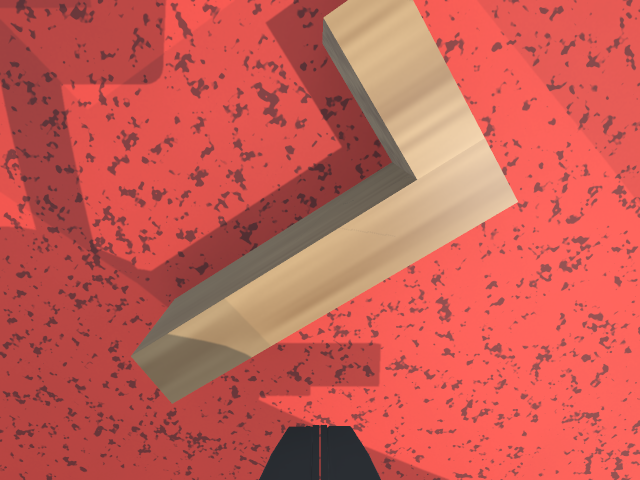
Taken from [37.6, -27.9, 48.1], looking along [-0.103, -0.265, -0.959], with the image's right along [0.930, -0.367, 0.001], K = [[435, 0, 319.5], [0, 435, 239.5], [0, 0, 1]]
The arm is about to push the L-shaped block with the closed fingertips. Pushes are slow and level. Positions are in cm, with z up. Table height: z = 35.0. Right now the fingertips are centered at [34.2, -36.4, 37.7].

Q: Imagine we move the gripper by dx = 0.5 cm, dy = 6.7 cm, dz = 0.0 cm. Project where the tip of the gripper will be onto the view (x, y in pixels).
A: [238, 228]

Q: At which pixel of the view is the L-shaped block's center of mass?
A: [335, 214]

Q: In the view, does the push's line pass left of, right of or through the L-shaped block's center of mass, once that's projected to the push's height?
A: Left of it

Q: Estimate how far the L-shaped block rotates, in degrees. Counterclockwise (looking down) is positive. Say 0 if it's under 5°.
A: -35
